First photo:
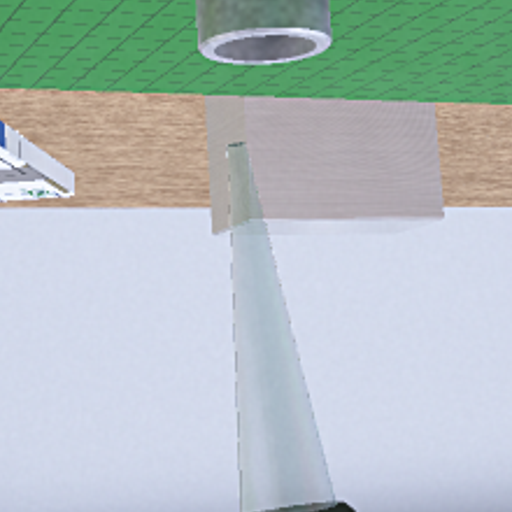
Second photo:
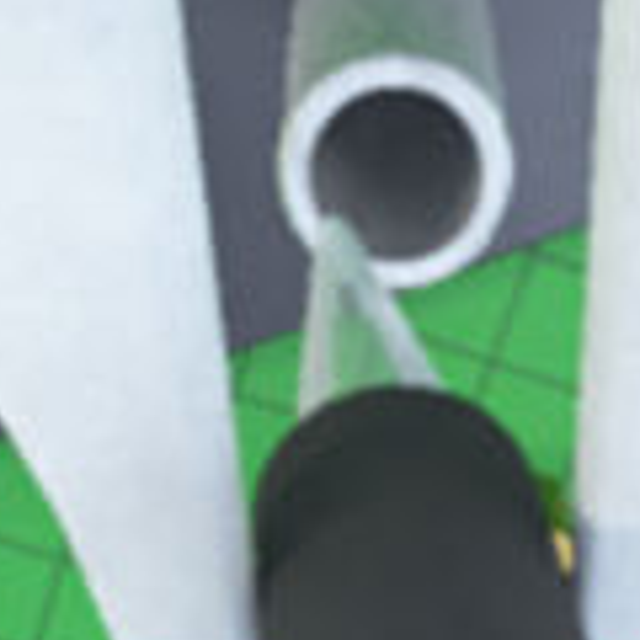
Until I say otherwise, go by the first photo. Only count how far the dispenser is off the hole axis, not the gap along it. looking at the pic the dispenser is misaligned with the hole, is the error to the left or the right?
to the left

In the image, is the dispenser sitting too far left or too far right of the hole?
Left

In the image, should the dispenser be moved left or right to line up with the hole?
Right

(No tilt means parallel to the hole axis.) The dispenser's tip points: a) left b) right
a

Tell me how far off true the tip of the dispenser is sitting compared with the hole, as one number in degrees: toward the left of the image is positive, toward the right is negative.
5°
